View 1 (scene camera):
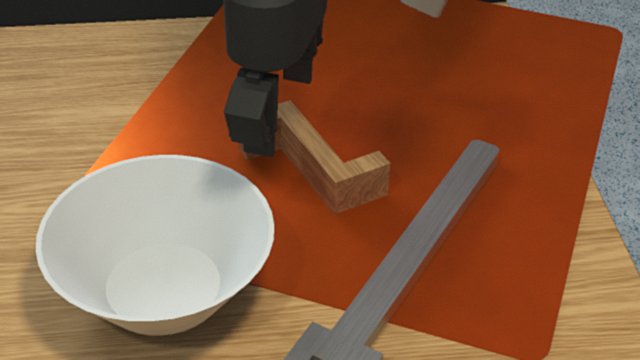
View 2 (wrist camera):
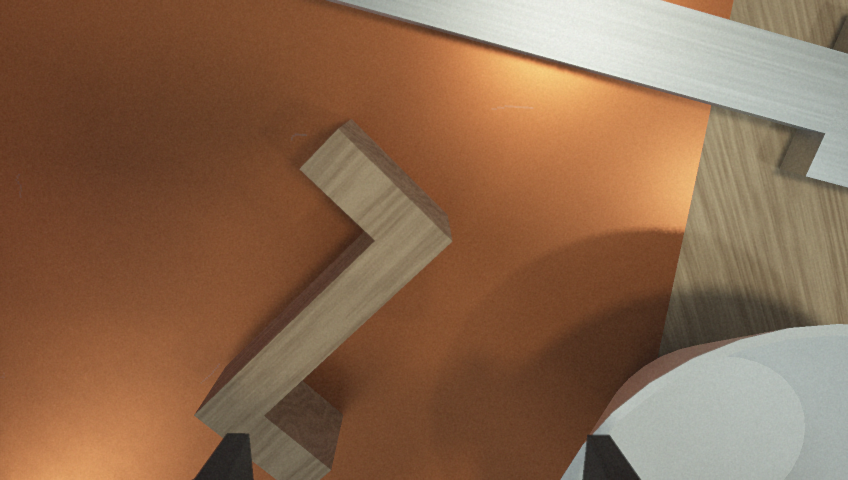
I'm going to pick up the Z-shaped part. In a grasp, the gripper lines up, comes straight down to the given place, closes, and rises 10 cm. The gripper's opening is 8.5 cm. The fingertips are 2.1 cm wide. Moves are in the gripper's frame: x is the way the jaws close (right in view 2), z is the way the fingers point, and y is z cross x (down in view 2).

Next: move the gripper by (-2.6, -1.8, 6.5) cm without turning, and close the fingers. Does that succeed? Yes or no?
Yes
